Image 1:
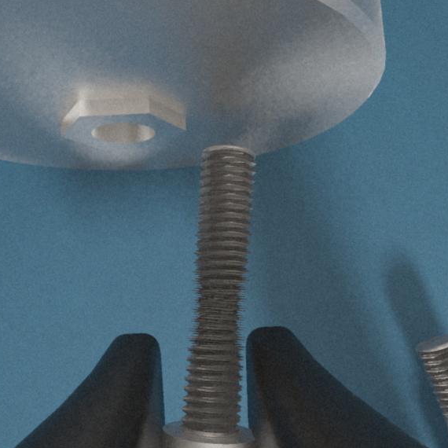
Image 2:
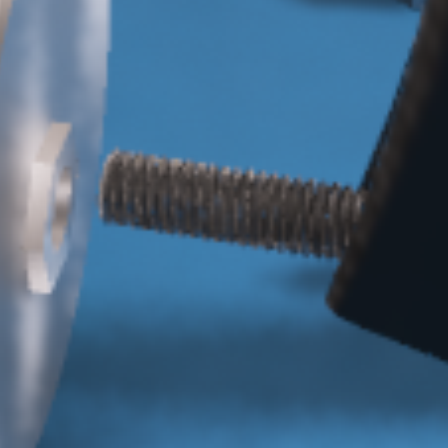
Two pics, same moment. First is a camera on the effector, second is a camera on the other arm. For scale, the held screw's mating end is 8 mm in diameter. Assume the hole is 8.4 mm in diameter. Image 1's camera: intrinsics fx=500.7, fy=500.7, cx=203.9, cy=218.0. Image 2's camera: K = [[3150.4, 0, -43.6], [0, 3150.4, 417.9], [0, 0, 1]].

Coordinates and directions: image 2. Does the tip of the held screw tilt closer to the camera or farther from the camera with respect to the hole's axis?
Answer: farther
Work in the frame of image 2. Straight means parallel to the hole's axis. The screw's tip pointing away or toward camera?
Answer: away
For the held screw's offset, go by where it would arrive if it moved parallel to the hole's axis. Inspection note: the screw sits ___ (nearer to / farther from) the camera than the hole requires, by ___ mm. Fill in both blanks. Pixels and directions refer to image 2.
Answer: Farther from, 15 mm
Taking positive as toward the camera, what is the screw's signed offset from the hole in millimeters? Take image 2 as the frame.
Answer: -15 mm
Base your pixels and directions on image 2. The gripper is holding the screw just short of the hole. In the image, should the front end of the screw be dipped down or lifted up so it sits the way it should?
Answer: down
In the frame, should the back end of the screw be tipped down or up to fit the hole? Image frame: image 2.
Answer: up
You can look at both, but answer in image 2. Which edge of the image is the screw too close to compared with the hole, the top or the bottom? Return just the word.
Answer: top
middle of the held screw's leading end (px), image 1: x=229, y=153
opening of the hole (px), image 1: x=123, y=133
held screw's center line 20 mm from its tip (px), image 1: x=219, y=293
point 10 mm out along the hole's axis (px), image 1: x=125, y=207
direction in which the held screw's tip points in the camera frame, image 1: [0.07, -0.98, 0.18]
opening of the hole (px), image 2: x=61, y=209
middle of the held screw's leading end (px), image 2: x=109, y=186
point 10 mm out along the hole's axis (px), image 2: x=161, y=221
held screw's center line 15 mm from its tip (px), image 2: x=250, y=208
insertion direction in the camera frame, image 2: [-0.97, -0.14, 0.20]
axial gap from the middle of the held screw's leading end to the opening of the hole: 2 mm
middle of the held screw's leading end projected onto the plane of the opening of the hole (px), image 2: x=90, y=183
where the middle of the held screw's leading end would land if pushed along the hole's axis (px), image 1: x=228, y=140
